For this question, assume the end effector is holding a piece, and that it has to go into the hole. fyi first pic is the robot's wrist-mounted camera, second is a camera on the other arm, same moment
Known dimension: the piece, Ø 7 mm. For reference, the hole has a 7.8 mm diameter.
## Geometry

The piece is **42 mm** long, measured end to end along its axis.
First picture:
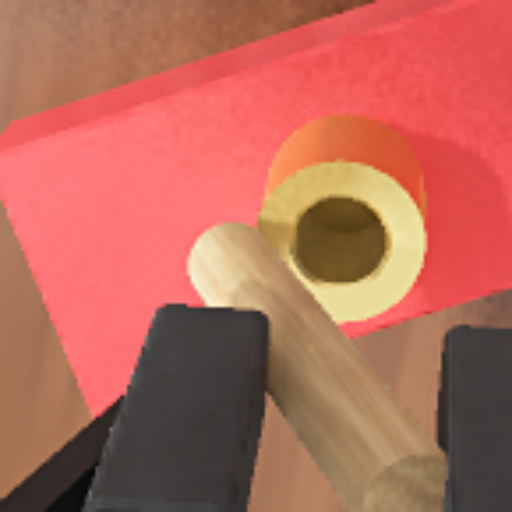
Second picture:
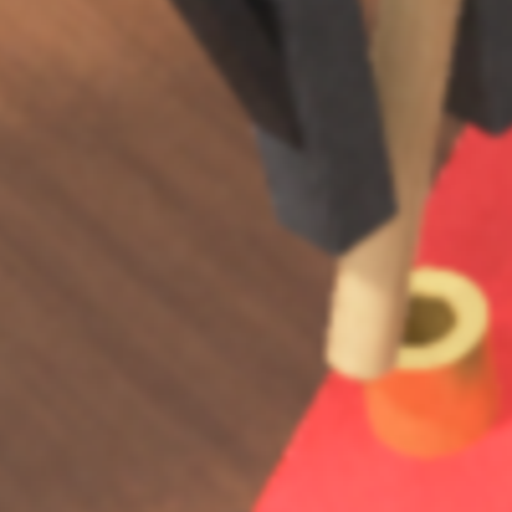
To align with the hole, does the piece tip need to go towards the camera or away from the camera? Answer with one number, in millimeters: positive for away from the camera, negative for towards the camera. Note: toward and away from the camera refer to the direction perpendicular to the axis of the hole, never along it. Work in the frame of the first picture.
-3

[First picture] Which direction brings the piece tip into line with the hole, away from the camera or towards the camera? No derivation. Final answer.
Towards

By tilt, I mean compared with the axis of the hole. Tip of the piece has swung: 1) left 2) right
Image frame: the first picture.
1
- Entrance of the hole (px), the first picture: (340, 242)
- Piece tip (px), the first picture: (229, 261)
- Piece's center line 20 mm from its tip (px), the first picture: (304, 360)
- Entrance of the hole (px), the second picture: (418, 318)
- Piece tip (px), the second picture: (362, 358)
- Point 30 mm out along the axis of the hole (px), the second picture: (378, 97)
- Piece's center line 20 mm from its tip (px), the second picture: (390, 184)
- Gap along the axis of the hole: 2 mm
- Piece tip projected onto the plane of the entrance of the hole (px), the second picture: (366, 375)
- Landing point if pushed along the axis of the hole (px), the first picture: (232, 251)

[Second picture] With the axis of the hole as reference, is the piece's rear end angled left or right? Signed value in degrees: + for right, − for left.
17

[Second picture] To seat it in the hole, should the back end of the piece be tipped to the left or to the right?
left
